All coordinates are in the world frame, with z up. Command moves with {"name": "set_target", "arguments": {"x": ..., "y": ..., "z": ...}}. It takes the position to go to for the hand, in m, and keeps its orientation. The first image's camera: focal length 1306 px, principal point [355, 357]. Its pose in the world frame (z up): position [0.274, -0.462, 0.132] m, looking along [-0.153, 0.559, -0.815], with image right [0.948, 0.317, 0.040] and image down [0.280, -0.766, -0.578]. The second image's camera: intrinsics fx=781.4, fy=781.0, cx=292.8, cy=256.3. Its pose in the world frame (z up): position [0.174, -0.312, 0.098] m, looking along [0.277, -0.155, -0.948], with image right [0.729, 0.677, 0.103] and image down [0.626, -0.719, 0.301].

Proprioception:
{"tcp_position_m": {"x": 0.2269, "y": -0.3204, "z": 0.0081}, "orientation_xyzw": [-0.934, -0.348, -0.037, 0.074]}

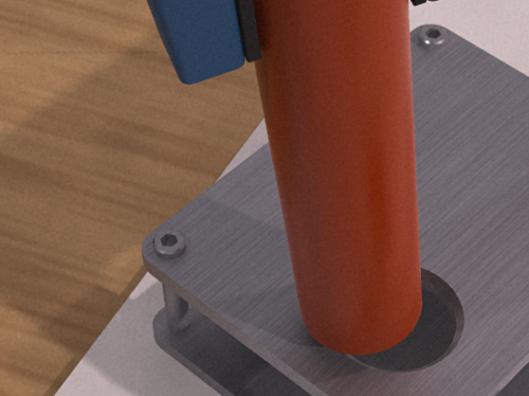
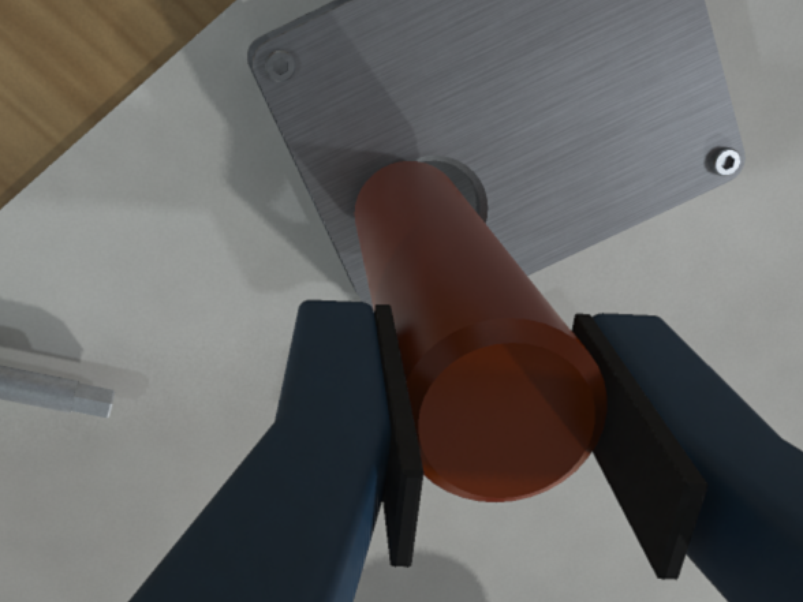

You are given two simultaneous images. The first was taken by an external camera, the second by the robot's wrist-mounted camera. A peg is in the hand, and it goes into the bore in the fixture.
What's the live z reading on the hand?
0.0081 m

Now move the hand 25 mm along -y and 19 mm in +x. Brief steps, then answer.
Now at {"x": 0.2269, "y": -0.3204, "z": 0.0081}
Move by {"x": 0.0190, "y": -0.0250, "z": 0.0000}
x: 0.2269 + 0.0190 = 0.2459
y: -0.3204 - 0.0250 = -0.3454
z: 0.0081 + 0.0000 = 0.0081
Answer: {"name": "set_target", "arguments": {"x": 0.2459, "y": -0.3454, "z": 0.0081}}
